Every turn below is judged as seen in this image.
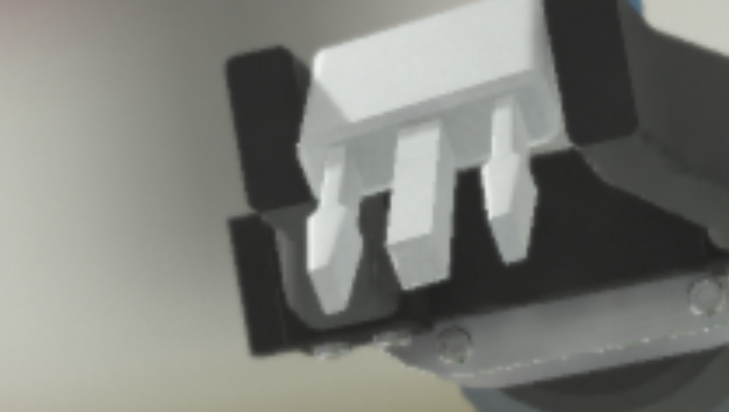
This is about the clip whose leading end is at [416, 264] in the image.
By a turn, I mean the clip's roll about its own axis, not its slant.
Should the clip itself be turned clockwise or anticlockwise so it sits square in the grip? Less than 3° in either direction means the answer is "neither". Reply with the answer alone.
Clockwise
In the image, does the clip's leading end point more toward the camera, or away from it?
Toward
